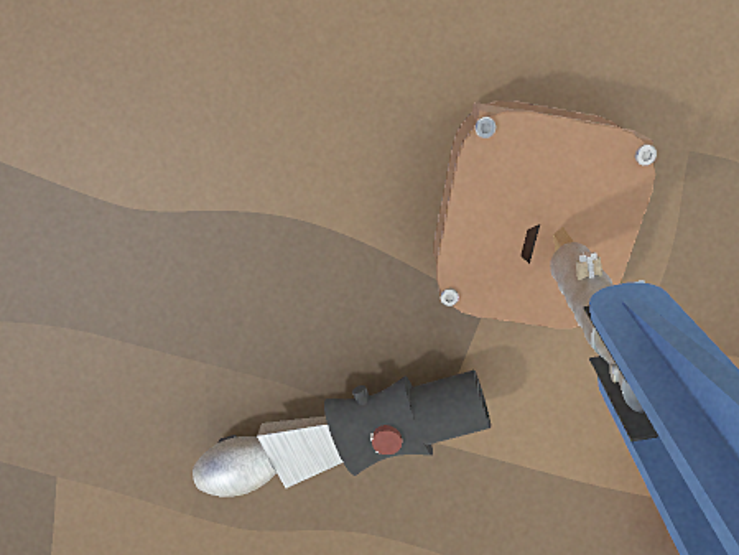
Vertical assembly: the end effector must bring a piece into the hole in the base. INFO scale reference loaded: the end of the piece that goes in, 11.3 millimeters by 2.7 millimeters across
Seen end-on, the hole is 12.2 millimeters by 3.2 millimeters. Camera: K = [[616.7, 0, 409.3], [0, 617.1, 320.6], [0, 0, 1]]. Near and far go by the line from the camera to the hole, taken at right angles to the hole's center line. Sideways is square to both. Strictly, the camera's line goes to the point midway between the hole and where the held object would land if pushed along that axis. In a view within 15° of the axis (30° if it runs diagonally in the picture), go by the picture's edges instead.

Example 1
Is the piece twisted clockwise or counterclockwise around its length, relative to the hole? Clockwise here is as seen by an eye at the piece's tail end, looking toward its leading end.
counterclockwise
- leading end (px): [556, 240]
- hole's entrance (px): [529, 243]
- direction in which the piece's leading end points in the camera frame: [0.00, -0.45, 0.89]
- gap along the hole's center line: 0.5 mm
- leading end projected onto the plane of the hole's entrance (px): [556, 240]
